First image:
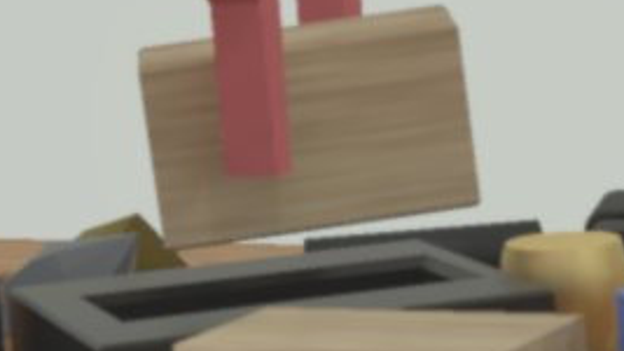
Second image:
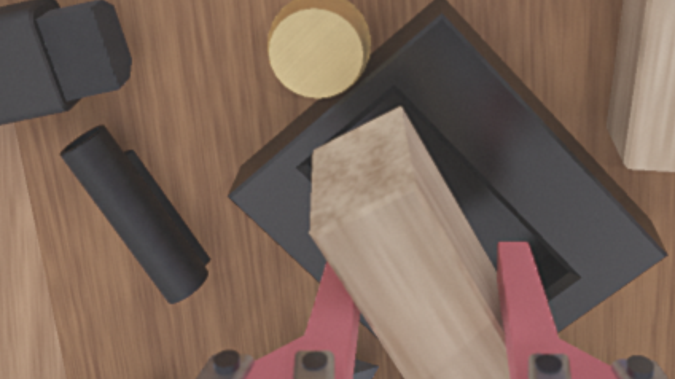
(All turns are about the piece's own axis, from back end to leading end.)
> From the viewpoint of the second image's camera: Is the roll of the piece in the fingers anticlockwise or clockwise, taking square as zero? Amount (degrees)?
26 degrees anticlockwise
